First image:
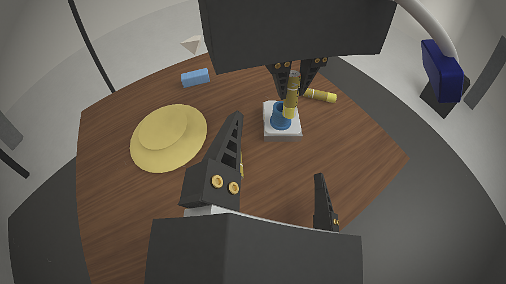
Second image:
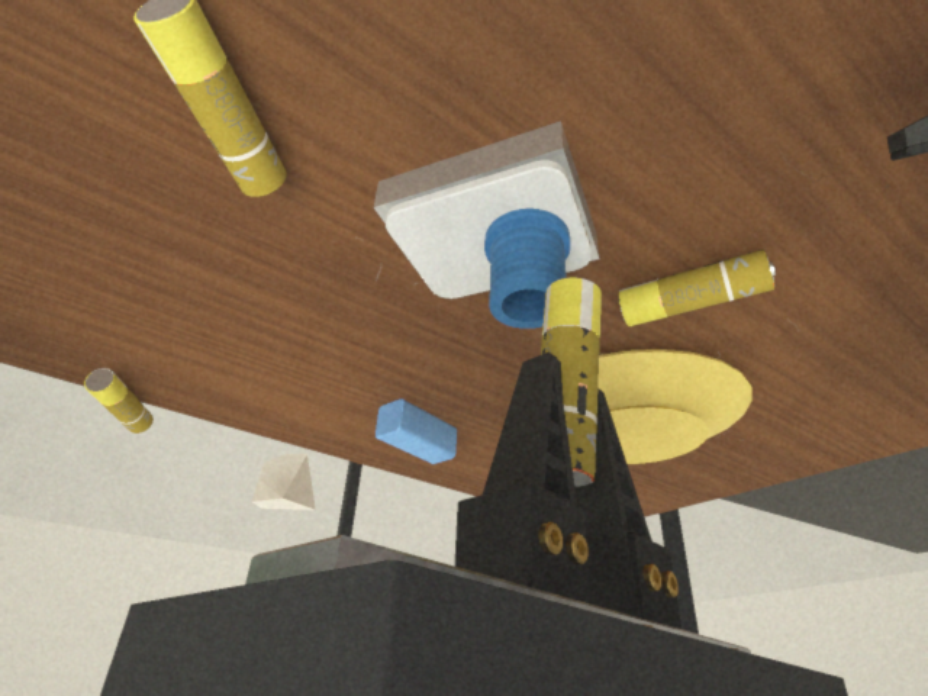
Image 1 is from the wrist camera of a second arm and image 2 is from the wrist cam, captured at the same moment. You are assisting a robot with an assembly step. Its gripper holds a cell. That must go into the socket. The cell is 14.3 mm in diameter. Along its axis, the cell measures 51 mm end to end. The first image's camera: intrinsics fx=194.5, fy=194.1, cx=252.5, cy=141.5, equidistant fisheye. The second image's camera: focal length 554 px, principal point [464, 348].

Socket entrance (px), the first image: [282, 107]
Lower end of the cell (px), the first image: [289, 114]
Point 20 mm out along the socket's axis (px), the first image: [284, 94]
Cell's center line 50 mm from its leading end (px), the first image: [293, 73]
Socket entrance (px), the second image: [528, 306]
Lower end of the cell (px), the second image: [573, 292]
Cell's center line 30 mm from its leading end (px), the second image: [566, 396]
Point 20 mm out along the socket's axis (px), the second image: [529, 366]
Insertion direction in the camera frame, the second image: [0.05, -0.84, 0.54]
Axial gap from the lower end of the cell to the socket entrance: 3 mm
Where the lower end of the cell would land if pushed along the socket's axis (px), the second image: [572, 284]
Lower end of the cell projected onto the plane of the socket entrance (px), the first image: [288, 116]
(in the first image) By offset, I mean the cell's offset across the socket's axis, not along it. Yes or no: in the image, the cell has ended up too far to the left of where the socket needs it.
No
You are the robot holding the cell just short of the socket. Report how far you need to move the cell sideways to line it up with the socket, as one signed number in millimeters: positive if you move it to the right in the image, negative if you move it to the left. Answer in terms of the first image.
-8 mm
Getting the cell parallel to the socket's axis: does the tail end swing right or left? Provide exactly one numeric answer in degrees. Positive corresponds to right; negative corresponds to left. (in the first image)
3
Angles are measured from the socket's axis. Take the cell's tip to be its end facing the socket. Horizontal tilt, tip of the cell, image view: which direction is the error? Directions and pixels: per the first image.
Right
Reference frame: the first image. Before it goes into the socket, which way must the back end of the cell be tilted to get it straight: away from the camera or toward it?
The back end must be tilted 7° toward the camera.
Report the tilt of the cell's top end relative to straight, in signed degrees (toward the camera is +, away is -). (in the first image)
-7°
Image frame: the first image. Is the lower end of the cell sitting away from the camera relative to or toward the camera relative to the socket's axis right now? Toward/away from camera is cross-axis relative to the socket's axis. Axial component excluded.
Toward
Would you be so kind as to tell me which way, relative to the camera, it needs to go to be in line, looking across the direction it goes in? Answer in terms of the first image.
Away from the camera
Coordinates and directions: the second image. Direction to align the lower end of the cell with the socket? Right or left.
Left
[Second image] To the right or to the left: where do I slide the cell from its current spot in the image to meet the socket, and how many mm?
To the left, 12 mm
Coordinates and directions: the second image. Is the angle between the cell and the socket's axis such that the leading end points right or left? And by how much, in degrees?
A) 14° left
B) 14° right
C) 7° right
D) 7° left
C
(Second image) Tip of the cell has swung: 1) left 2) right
2
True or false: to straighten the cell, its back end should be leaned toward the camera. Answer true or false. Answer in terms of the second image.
true
